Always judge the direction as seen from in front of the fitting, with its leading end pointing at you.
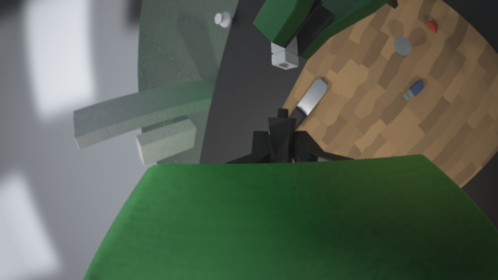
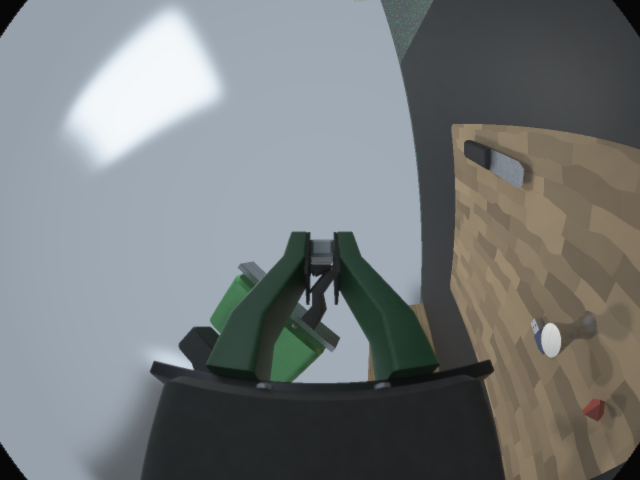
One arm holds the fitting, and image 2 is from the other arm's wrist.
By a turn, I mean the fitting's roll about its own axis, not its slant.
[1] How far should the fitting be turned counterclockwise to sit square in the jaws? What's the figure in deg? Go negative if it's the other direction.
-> +25
